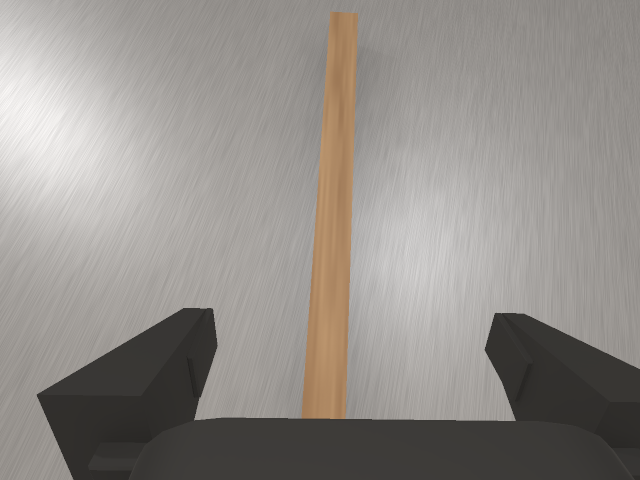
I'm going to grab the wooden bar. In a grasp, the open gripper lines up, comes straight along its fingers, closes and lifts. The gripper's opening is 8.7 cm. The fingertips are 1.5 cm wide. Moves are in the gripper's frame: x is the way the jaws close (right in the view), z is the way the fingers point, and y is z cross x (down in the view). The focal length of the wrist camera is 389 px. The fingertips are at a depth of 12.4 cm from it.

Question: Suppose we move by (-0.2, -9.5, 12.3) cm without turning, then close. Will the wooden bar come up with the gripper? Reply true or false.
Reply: false

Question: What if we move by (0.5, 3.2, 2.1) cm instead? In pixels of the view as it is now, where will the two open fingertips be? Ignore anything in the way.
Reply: (249, 356) and (464, 359)

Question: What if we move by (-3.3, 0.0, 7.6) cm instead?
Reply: (184, 224) and (361, 227)

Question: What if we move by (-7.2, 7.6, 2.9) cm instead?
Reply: (92, 413) and (278, 415)

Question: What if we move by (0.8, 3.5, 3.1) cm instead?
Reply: (258, 344) and (460, 347)

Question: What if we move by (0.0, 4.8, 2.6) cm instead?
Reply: (240, 375) and (441, 378)

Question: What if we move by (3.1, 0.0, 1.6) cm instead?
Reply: (314, 299) and (558, 303)

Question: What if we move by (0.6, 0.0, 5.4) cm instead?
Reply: (258, 246) and (455, 250)

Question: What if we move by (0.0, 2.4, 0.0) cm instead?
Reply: (222, 382) and (473, 385)
